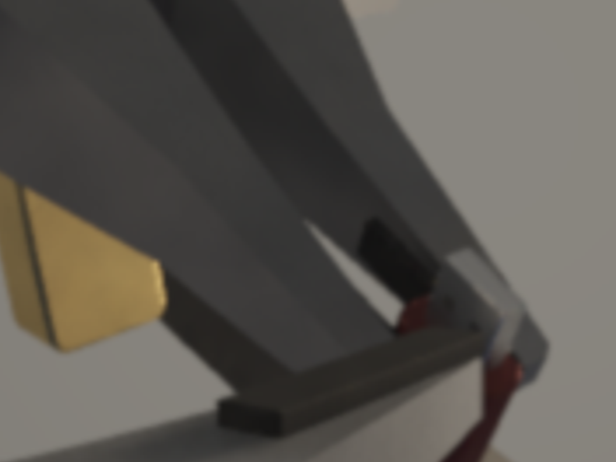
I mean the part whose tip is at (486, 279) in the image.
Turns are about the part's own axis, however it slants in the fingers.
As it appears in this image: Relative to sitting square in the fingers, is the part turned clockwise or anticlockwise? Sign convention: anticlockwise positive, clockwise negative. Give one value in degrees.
0
